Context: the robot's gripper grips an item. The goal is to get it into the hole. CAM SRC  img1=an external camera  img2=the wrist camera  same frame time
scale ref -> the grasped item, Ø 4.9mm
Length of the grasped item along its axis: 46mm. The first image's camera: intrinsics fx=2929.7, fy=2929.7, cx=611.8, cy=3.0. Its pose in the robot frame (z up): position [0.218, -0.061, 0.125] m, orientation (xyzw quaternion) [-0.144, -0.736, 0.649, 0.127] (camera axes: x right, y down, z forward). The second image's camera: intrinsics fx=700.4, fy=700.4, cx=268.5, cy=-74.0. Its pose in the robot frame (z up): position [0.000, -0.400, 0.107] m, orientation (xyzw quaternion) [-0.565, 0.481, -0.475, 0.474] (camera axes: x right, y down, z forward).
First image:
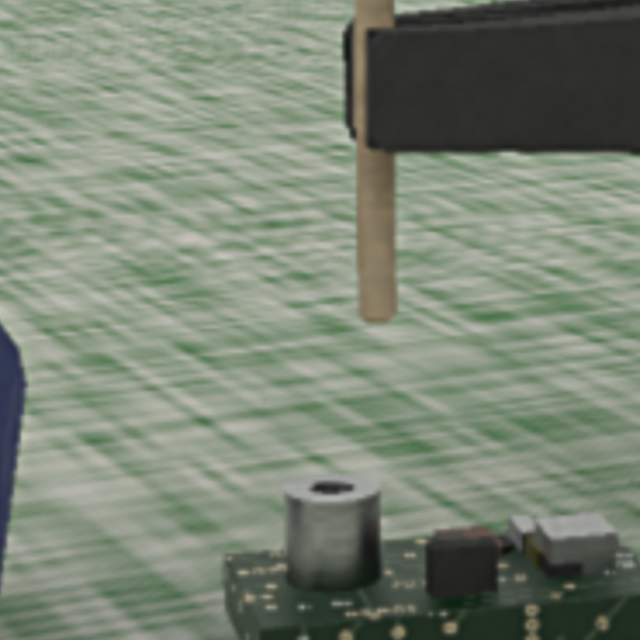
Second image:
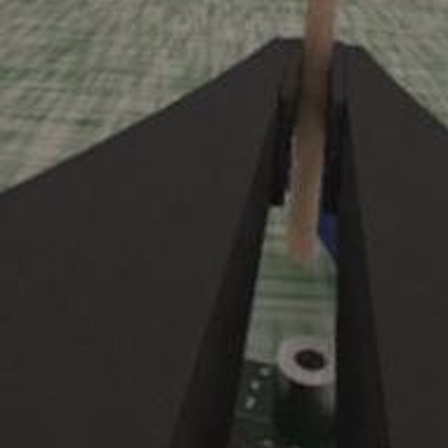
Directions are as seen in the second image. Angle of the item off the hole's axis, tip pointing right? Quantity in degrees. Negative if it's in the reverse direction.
0
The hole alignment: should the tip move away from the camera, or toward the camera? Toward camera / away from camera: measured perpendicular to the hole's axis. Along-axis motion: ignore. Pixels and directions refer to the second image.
away
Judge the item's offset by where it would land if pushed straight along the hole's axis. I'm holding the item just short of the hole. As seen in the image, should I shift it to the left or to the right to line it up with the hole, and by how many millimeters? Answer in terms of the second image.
To the right, 3.6 mm
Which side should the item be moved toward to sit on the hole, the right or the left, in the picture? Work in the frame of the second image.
right
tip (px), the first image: (377, 320)
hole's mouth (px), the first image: (332, 487)
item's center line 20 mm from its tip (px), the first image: (375, 161)
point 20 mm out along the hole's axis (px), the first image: (330, 330)
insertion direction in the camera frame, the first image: [0.00, 0.99, 0.13]
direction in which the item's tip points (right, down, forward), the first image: [0.00, 0.99, 0.13]
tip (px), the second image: (298, 256)
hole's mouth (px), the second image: (310, 359)
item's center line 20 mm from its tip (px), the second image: (309, 142)
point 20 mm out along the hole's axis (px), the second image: (320, 252)
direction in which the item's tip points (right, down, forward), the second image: [-0.08, 0.99, 0.10]
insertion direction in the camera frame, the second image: [-0.08, 0.99, 0.10]
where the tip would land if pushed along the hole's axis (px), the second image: (288, 376)
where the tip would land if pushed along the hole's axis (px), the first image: (379, 490)
